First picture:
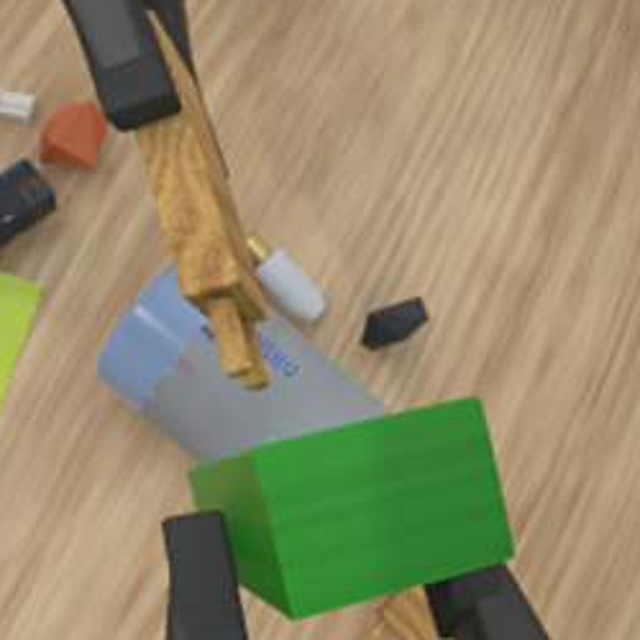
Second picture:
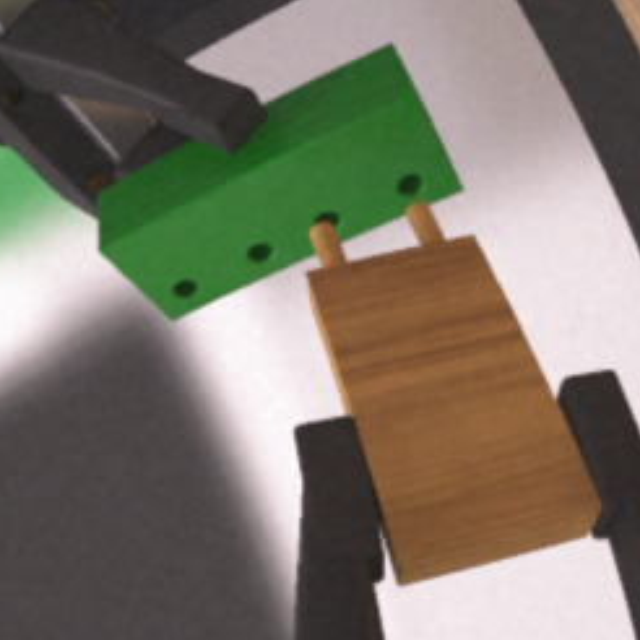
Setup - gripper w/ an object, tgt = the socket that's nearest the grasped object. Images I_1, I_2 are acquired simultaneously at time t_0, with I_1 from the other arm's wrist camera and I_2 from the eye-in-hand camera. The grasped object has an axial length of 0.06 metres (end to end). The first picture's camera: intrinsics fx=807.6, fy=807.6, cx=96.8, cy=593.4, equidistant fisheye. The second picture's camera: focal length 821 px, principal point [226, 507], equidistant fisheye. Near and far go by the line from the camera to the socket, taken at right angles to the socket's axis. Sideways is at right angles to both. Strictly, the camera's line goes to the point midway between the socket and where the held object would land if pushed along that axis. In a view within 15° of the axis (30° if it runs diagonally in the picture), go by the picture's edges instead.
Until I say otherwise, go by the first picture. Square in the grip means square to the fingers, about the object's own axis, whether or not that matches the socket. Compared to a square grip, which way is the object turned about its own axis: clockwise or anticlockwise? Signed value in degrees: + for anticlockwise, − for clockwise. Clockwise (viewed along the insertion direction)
0
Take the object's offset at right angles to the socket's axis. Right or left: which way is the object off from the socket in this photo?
It's off to the left.
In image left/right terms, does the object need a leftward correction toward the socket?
No
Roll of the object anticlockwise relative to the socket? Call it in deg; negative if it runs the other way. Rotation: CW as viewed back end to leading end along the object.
-20
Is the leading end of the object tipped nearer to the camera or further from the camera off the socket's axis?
nearer
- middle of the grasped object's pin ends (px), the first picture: [249, 382]
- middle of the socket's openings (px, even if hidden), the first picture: [308, 438]
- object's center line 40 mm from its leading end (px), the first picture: [182, 150]
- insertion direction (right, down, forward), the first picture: [0.26, 0.96, 0.11]
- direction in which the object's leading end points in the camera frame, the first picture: [0.23, 0.97, 0.05]
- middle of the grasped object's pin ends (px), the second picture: [369, 218]
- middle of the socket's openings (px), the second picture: [369, 204]
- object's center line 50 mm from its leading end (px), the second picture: [476, 482]
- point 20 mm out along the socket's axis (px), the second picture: [396, 285]
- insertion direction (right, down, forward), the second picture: [-0.11, -0.88, 0.47]
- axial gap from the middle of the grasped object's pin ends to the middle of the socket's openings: 10.2 mm
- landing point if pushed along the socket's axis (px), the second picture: [355, 179]
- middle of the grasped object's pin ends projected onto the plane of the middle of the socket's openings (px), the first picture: [267, 448]
